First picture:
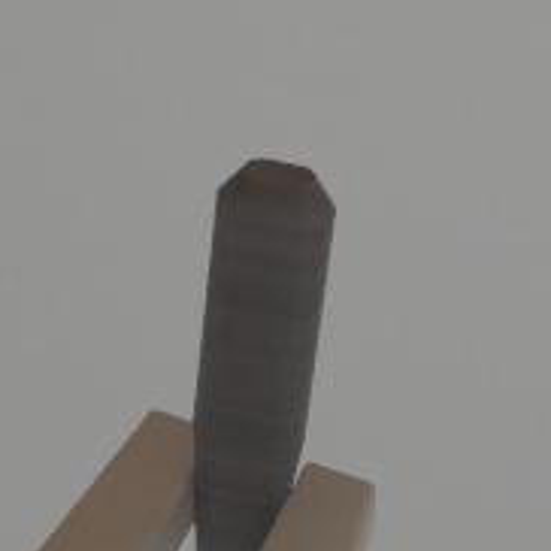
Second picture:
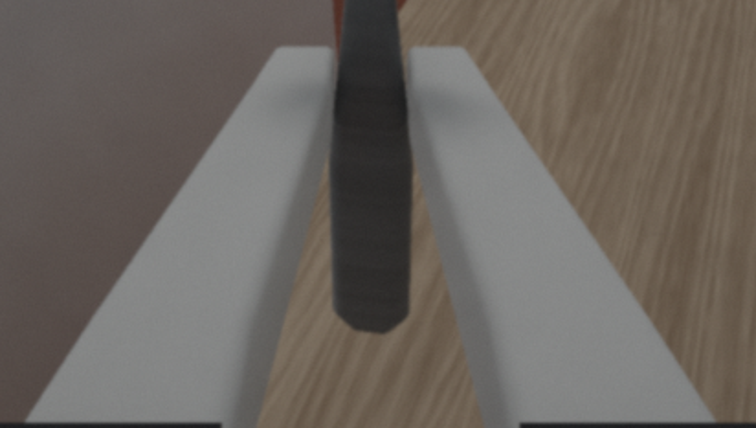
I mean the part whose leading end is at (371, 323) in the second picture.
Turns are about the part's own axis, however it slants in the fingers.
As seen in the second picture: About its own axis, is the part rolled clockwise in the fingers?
yes
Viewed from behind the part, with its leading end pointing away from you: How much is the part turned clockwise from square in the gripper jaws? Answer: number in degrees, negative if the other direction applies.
+10
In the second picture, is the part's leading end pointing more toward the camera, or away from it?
away
